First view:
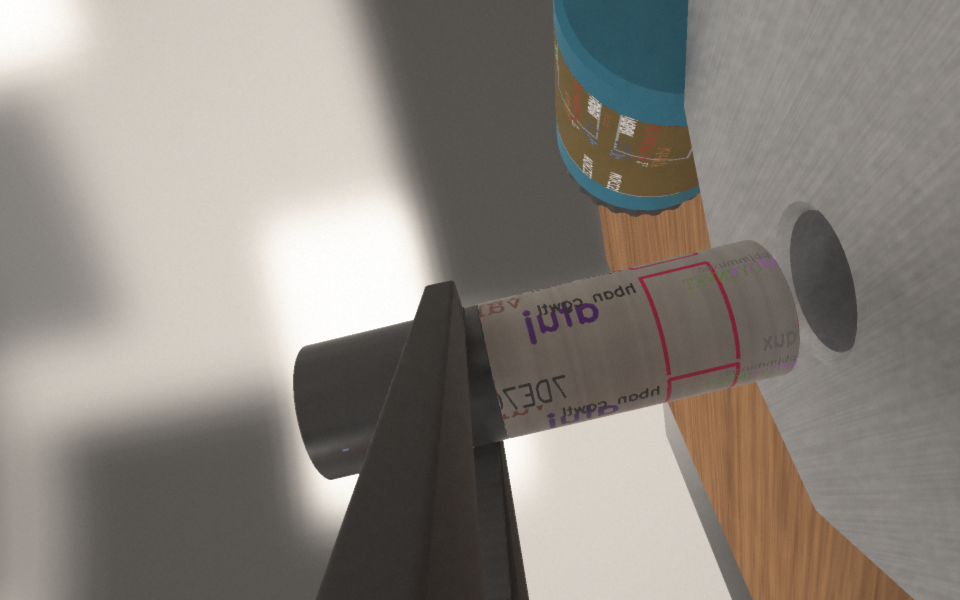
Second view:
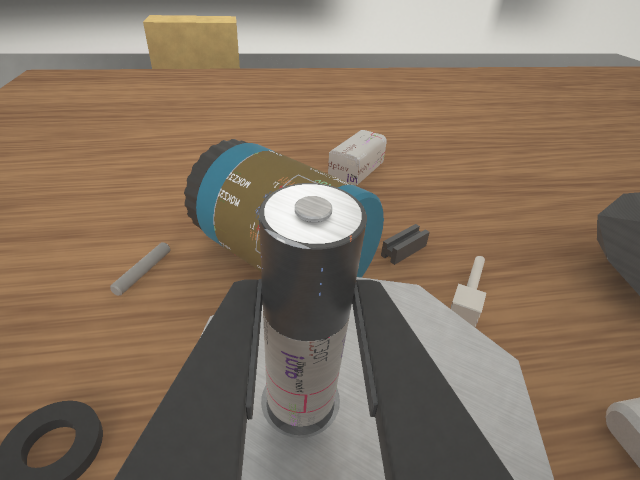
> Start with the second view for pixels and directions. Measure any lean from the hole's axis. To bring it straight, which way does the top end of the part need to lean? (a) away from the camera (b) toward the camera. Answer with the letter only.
a

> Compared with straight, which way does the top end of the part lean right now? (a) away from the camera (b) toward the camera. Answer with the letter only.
b

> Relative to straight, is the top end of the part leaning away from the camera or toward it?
It leans 4 degrees toward the camera.

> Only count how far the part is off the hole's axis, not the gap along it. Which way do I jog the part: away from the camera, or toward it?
away
